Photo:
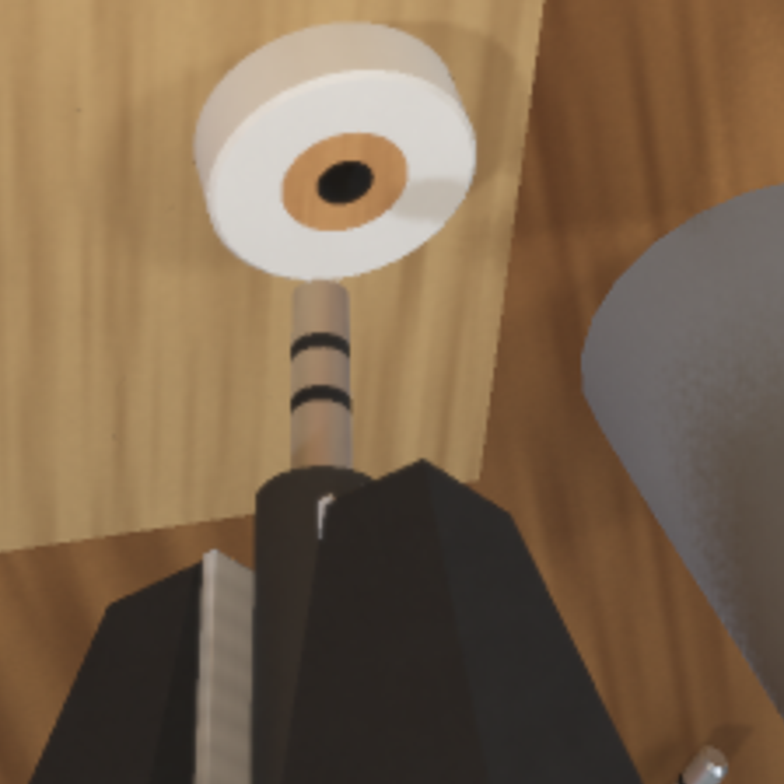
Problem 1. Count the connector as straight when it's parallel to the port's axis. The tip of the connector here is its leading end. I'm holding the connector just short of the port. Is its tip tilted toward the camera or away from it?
Toward the camera.
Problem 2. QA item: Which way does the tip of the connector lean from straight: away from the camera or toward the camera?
The tip leans 6° toward the camera.
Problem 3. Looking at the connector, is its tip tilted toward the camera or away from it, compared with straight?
toward
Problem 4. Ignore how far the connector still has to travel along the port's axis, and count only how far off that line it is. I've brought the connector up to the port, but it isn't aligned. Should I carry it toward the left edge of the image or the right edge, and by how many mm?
The right edge, 3.5 mm
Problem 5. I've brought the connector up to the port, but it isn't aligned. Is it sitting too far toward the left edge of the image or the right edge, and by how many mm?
The left edge, 3.5 mm
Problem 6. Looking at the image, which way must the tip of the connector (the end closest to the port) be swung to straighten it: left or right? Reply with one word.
left
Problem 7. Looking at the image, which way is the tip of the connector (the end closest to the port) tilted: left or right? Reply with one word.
right
